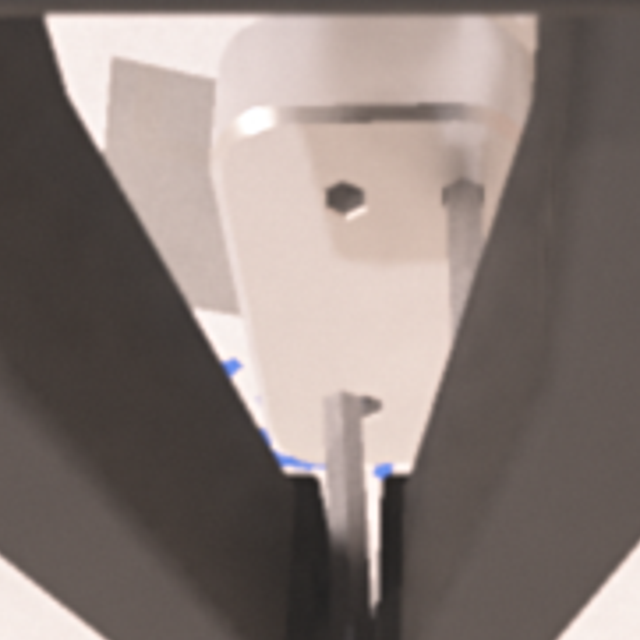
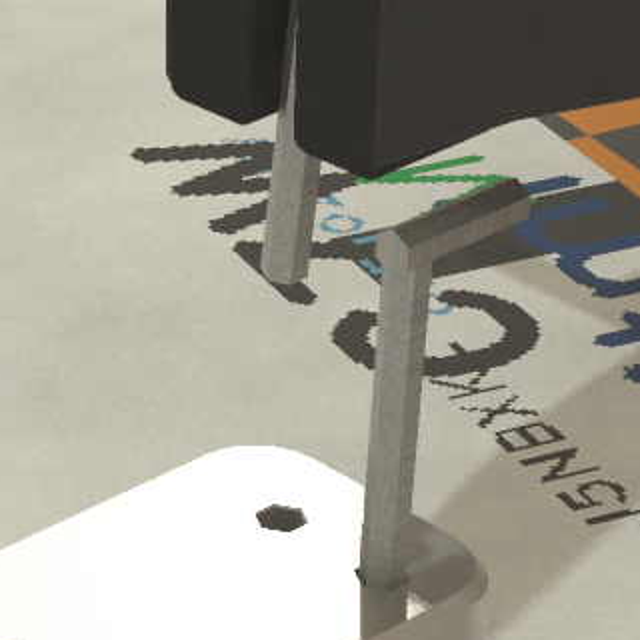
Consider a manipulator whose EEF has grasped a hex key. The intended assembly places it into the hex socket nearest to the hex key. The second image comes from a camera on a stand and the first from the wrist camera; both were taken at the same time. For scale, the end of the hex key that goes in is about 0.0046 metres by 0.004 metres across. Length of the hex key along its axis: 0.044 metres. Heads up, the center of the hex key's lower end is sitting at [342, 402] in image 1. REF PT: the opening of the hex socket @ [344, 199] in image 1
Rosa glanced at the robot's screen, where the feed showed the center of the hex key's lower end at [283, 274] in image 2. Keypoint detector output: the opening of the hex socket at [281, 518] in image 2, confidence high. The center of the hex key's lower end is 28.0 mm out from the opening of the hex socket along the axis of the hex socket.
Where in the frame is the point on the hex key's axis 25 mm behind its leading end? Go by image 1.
[352, 603]

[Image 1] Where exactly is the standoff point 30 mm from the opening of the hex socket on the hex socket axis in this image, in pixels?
[341, 407]

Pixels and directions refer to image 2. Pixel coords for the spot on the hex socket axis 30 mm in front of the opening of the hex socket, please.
[298, 250]

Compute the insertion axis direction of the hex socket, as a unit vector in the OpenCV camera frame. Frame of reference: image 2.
[-0.03, 0.86, 0.50]

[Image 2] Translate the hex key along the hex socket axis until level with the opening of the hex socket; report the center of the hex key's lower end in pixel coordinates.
[268, 523]

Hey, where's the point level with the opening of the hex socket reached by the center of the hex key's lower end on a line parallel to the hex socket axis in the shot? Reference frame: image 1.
[344, 211]

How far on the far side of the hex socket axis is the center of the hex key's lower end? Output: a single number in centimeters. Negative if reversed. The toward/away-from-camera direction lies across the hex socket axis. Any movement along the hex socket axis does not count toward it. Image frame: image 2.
-0.12

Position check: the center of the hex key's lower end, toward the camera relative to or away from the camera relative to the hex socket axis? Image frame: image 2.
toward

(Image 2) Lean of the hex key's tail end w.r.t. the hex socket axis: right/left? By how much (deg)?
right, 2.8°

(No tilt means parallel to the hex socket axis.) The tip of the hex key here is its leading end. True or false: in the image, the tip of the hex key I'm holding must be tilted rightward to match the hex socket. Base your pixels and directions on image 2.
True

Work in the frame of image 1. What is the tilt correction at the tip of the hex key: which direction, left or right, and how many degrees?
Right, 2.9°

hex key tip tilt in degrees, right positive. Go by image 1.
-2.9
